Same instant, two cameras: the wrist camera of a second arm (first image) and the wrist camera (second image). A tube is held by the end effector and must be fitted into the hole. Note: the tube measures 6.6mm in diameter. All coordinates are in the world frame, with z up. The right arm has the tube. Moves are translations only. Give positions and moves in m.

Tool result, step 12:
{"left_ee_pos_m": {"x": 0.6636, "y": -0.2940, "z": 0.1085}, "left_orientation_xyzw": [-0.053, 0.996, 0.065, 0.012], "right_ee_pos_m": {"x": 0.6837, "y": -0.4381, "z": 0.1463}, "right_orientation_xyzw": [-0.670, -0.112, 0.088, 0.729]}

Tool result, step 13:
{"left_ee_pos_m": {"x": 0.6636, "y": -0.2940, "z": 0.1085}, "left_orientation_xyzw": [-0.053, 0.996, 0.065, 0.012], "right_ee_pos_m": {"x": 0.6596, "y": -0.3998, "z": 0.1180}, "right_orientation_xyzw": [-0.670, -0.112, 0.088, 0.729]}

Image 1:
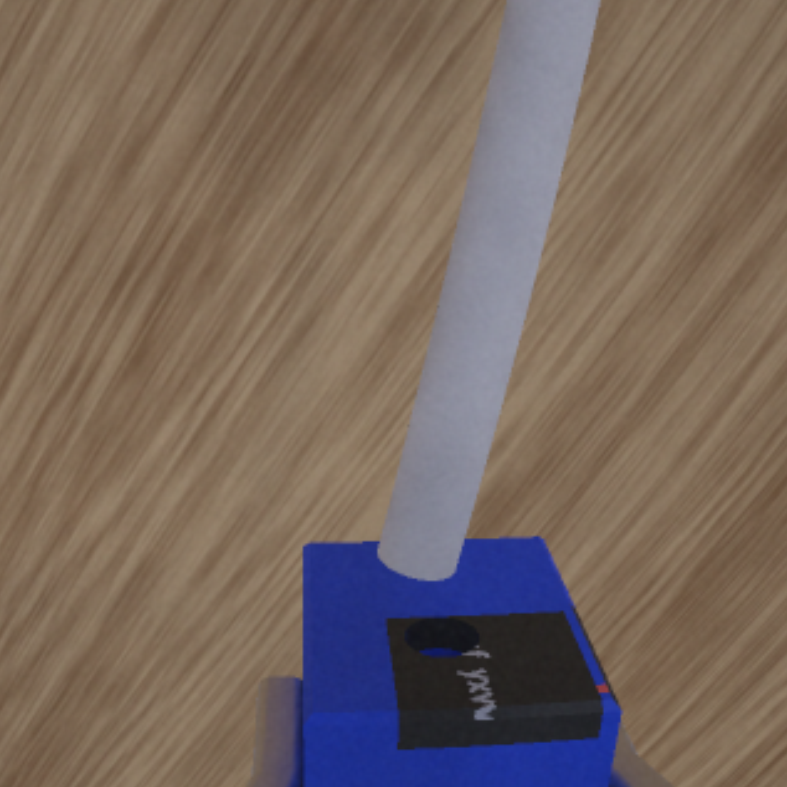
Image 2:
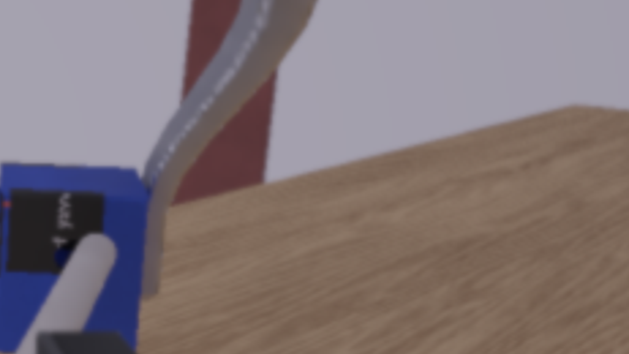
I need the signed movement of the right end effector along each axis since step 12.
{"x": -0.0241, "y": 0.0383, "z": -0.0283}

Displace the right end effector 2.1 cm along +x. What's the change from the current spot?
{"x": 0.0210, "y": 0.0000, "z": 0.0000}
